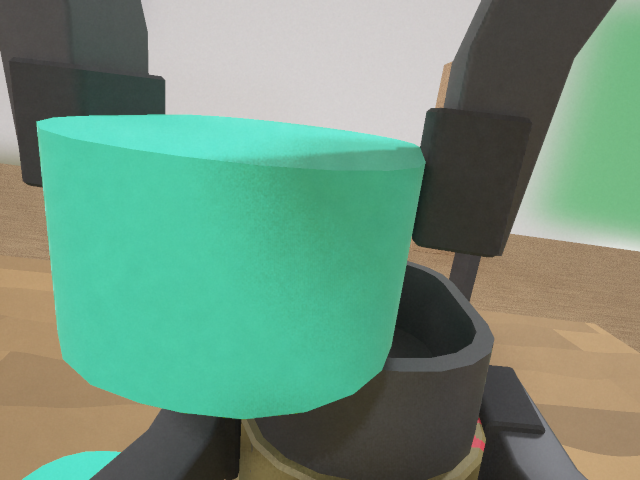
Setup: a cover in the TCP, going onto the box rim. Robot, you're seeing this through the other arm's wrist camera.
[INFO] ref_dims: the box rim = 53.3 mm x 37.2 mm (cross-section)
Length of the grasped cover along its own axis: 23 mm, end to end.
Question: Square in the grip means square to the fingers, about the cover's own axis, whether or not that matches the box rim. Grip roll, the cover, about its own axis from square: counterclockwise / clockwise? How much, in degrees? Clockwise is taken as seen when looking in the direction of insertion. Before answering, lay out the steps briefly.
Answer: Across its leading end, its midline runs from (138, 265) to (393, 312)
Square in the fingers, that would run from (137, 266) to (393, 311)
So it's rolled about 1° clockwise
Final answer: 1° clockwise
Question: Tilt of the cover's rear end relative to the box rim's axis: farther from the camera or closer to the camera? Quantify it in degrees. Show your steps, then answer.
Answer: If it were straight, the cover would be seen about 69° from end-on
It's seen about 65° from end-on
Its rear end leans 69 - 65 = 4° closer to the camera, so its leading end points farther from the camera
Final answer: 4° closer
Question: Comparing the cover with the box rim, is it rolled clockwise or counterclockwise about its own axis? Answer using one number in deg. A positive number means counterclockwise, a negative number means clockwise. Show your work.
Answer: Across its leading end, its midline runs from (138, 265) to (393, 312)
Matched to the box rim, that would run from (126, 273) to (392, 302)
So it's rolled about 10° clockwise
Final answer: -10
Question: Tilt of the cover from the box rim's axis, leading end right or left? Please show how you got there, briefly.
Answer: Leading end at (260, 288)
20 mm back along its center line: (269, 154)
If it were straight, that would be at (267, 153)
The difference has a component of 3.8 px right
At about 7.26 px/mm, that's 3.8 / 7.26 = 0.5 mm
Its rear end leans asin(0.5 / 20) = 1° that way, so its leading end points left
Final answer: Left
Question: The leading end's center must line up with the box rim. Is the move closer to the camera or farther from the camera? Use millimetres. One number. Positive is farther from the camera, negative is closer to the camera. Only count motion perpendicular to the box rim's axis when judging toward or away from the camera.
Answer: 12.9
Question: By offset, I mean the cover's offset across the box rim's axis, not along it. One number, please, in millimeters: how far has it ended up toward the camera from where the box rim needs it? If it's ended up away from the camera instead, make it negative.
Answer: +12.9 mm
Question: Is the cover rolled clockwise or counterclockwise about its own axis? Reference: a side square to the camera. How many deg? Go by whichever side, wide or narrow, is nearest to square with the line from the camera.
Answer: 17° clockwise
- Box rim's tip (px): (367, 292)
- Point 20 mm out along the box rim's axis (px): (380, 183)
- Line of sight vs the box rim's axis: 70°
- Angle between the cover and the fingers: 0°
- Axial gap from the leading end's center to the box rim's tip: 4.0 mm
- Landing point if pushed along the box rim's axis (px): (259, 312)
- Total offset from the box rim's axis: 22.0 mm
